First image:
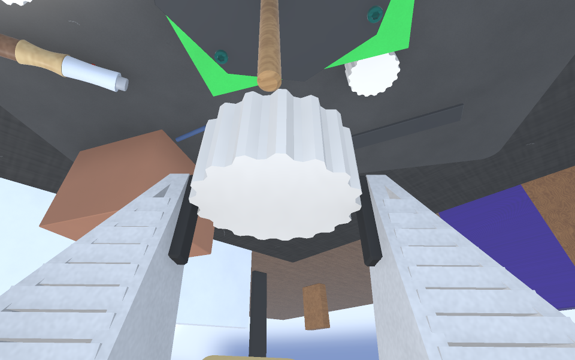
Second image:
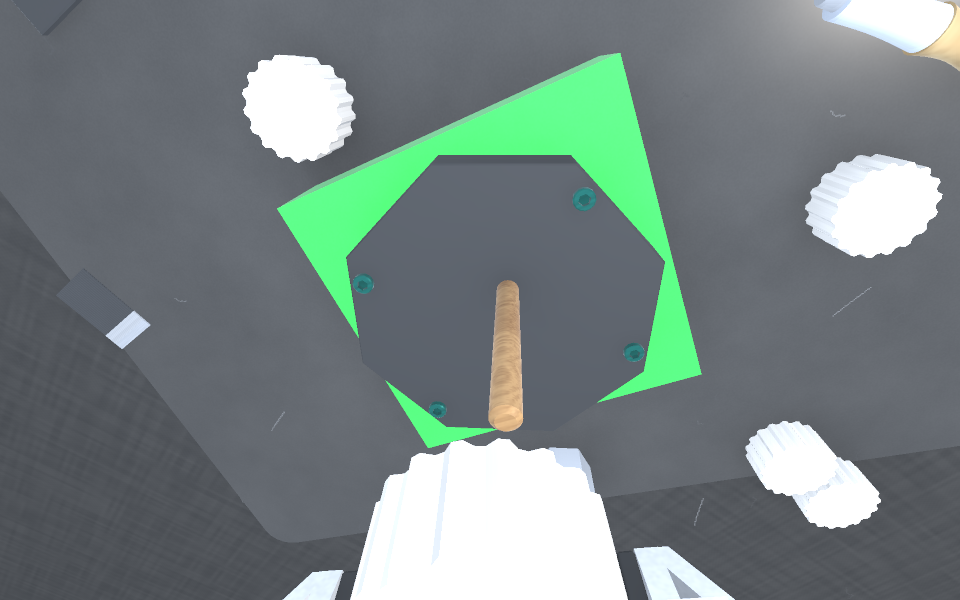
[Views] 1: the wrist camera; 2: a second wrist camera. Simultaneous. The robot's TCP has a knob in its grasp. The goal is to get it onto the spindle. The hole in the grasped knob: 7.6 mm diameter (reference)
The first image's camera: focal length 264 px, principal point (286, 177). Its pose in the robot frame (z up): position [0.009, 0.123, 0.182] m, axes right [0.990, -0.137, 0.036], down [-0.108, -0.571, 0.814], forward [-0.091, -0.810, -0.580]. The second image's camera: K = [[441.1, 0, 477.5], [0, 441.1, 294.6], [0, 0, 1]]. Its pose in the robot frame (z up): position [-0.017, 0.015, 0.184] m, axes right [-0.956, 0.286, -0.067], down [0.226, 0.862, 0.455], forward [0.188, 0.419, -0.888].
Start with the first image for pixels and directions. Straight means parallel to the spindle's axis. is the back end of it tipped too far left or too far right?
left
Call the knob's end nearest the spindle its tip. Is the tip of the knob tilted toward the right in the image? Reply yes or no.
yes
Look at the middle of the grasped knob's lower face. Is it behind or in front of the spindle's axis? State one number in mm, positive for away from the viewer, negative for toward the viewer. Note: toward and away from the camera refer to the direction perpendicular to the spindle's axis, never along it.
1.9
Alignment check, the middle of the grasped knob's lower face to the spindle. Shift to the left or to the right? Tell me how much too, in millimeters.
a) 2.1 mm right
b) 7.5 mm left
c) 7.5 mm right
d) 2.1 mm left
d
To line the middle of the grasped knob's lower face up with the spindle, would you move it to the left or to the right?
Left
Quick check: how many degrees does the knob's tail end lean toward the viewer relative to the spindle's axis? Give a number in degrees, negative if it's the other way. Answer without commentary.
0
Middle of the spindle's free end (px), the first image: (269, 84)
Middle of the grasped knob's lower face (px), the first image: (278, 150)
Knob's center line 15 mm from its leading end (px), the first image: (276, 203)
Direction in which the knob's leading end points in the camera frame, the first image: [0.01, -0.81, 0.58]
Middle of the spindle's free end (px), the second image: (505, 422)
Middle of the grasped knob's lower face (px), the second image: (488, 523)
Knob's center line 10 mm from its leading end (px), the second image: (488, 590)
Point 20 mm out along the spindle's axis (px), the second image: (504, 508)
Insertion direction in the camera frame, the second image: [0.07, -0.45, 0.89]
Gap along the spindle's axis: 23.9 mm
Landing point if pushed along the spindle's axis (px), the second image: (494, 416)
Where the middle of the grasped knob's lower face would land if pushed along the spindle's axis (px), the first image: (276, 89)
